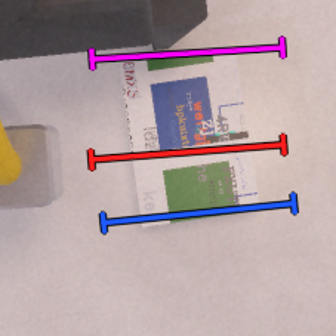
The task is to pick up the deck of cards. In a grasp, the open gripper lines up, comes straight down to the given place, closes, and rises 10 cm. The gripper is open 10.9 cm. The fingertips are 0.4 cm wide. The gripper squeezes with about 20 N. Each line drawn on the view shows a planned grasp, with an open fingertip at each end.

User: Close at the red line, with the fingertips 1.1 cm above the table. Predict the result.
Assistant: It's held firmly, and lifts cleanly.
